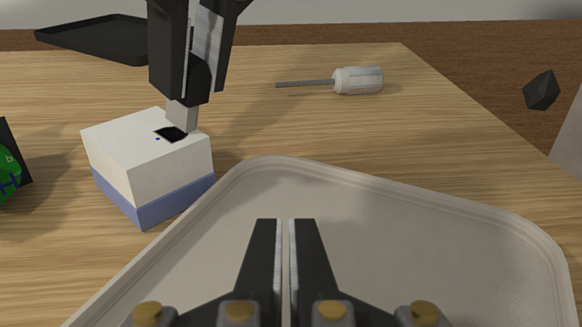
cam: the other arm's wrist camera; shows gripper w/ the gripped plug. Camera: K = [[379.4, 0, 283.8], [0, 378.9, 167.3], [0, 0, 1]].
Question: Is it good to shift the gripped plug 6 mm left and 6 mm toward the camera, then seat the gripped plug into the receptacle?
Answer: No. Swing the gripped plug's tail end 12 degrees left and 6 degrees away from the camera, pivoting on its tip. Turn it 6 degrees clockwise, as seen from its tail end. Then make that move, and push it straight in.
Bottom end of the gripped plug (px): [182, 123]
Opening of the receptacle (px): [171, 133]
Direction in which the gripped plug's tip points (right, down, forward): [-0.23, 0.79, 0.57]
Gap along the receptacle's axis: 2 mm
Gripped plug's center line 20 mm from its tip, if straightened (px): [176, 86]
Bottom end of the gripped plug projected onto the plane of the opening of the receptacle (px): [183, 126]
